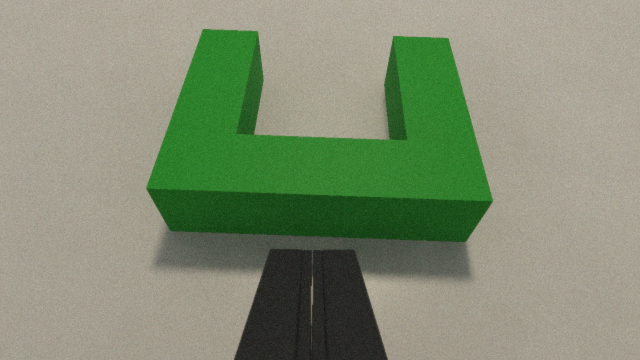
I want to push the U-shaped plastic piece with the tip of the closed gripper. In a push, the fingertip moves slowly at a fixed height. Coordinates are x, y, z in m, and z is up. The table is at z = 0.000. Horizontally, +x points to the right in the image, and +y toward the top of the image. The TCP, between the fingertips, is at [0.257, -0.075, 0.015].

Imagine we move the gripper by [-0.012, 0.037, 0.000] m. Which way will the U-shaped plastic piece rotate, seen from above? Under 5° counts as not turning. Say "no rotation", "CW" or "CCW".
CW

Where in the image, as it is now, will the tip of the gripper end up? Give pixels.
[278, 179]

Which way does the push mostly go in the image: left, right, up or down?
up
